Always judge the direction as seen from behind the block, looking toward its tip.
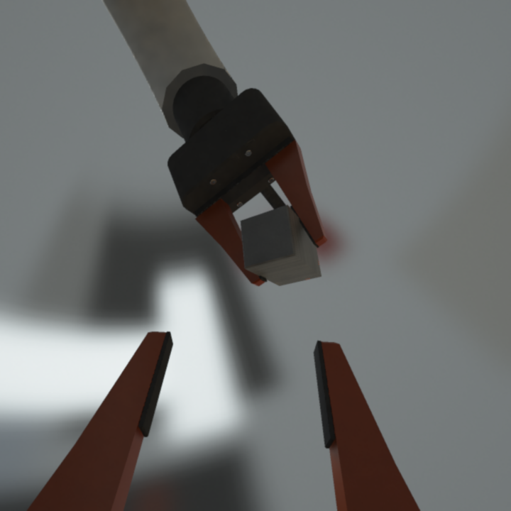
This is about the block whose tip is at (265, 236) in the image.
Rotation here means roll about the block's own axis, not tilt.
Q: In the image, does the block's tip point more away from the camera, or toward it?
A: Toward

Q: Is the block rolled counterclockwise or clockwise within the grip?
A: Counterclockwise

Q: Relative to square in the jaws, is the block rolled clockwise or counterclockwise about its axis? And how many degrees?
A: Counterclockwise, 20 degrees
